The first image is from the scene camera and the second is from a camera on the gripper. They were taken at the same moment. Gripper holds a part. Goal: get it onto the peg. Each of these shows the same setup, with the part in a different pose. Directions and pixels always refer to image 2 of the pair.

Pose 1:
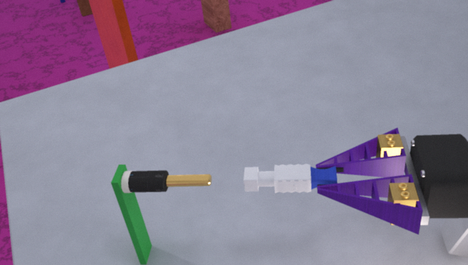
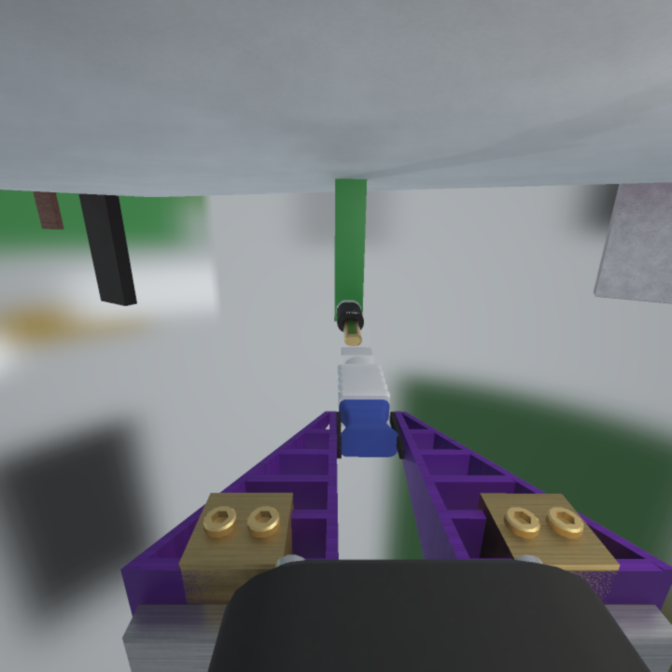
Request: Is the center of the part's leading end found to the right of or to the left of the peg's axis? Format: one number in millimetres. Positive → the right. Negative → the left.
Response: 0.0

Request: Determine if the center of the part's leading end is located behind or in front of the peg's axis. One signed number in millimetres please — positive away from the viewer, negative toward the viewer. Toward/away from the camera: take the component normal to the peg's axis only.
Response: 0.0
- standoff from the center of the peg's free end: 26.9 mm

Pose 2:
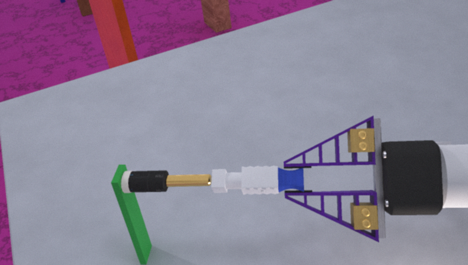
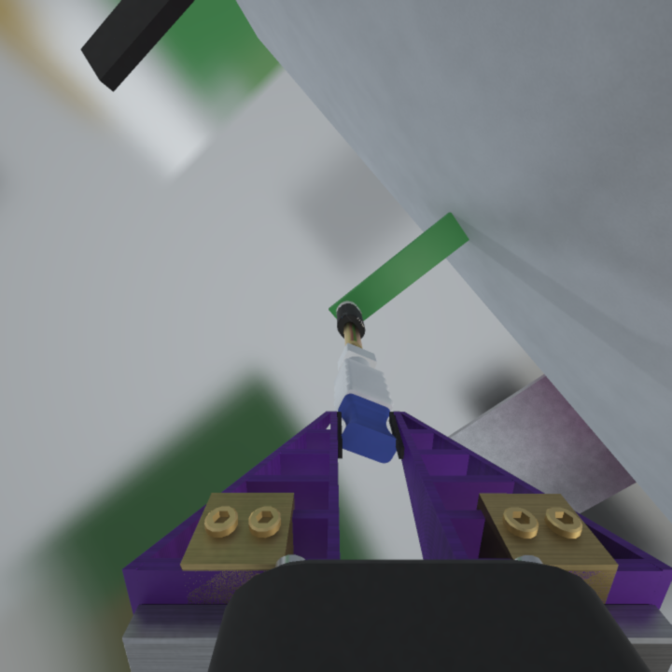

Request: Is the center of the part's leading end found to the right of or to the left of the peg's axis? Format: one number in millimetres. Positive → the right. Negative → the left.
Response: 0.2

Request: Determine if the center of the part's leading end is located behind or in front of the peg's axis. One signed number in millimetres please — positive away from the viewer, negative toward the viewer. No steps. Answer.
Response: 3.7
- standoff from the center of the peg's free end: 2.4 mm

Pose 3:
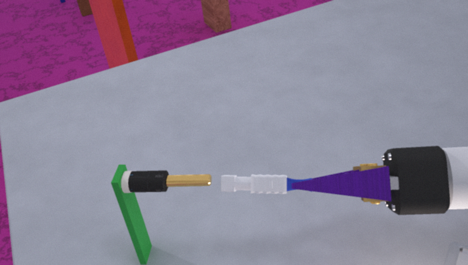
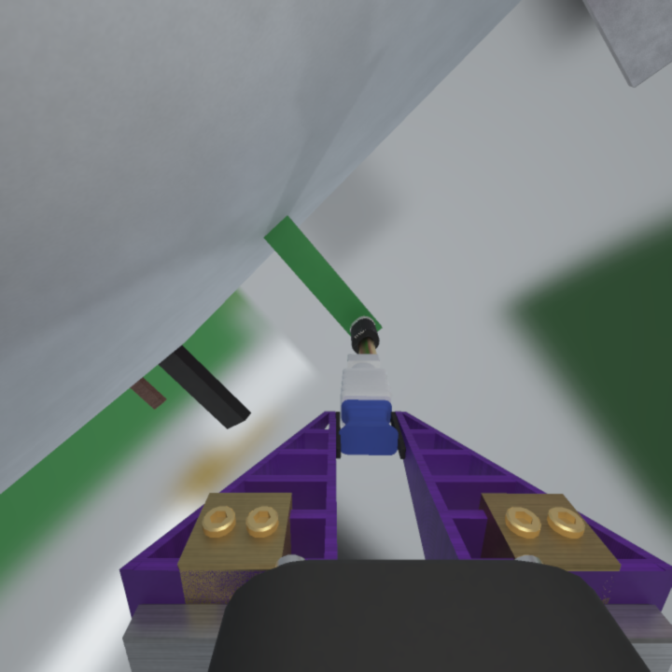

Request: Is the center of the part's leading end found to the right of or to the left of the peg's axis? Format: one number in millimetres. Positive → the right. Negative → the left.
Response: -3.6

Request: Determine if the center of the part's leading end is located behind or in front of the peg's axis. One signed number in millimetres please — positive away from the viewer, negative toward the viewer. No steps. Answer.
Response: -3.5
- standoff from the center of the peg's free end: 8.4 mm
